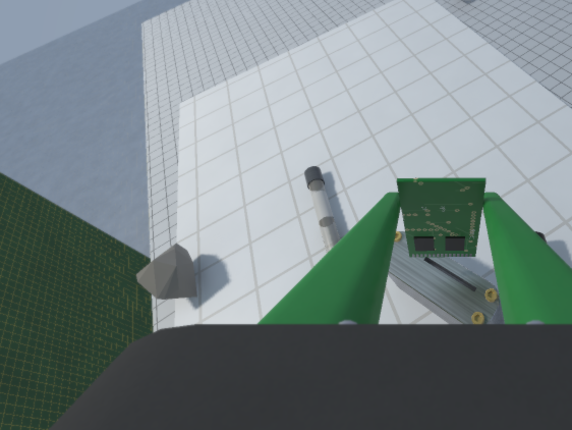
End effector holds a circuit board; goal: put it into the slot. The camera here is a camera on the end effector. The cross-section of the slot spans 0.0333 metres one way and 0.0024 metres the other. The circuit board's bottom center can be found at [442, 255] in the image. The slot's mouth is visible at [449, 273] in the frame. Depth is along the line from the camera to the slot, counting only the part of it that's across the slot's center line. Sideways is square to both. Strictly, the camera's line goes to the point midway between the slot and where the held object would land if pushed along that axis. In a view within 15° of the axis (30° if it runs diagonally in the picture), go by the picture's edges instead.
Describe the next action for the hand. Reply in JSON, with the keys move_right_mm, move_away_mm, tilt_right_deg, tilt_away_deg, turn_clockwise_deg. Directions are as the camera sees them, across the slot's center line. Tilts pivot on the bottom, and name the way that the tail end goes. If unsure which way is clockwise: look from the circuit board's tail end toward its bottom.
{"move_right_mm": -1.3, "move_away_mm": -0.5, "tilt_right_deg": -10, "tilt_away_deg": 8, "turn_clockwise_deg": 35}
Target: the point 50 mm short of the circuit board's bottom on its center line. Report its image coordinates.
[441, 205]
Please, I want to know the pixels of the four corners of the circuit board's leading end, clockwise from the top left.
[409, 254], [475, 253], [475, 257], [409, 257]
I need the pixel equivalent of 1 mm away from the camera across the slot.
1.8
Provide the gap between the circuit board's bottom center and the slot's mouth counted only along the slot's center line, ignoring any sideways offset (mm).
19 mm
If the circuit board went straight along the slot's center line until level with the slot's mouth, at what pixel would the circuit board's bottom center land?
[450, 271]
